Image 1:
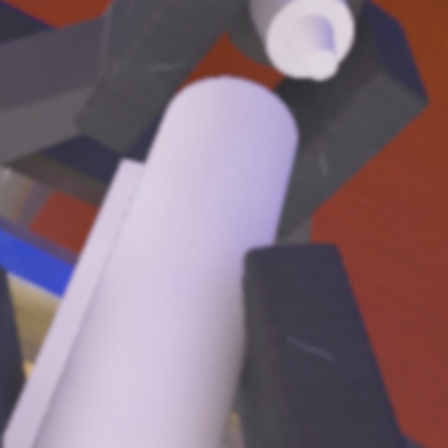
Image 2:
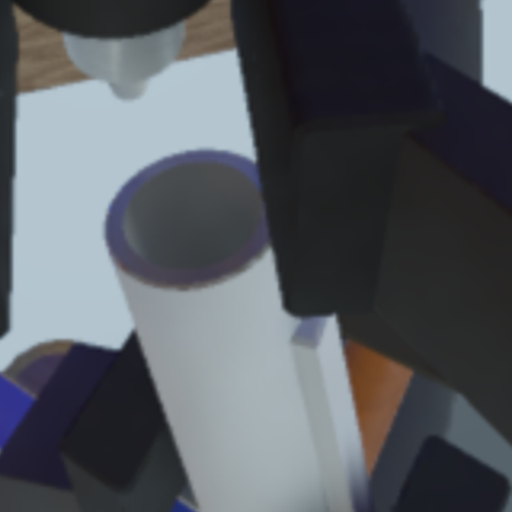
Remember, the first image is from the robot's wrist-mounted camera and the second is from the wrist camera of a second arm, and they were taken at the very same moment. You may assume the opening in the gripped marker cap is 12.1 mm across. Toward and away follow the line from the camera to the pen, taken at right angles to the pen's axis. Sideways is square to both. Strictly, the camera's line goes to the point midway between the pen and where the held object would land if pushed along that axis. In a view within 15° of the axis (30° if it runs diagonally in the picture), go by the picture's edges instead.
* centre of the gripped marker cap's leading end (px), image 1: (229, 134)
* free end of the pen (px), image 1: (321, 64)
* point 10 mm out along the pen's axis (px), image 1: (339, 105)
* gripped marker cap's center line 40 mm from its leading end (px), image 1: (144, 398)
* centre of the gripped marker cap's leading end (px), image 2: (191, 212)
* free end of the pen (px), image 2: (129, 85)
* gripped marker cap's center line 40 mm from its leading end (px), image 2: (268, 476)
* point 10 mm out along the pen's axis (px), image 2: (134, 142)
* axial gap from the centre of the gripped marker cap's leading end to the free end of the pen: 2.6 mm
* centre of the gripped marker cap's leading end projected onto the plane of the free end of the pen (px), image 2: (191, 197)
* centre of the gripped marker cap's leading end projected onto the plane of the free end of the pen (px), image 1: (227, 124)
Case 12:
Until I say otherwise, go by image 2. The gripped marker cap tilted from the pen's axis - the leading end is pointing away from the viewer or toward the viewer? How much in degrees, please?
away, 16°
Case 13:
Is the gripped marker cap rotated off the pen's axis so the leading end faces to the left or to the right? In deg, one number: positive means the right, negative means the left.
-10
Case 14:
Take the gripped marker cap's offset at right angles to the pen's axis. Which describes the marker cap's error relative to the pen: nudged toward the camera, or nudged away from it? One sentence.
It's nudged toward the camera.
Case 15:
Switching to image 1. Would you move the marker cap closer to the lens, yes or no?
Yes
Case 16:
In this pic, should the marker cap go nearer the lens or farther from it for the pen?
Nearer
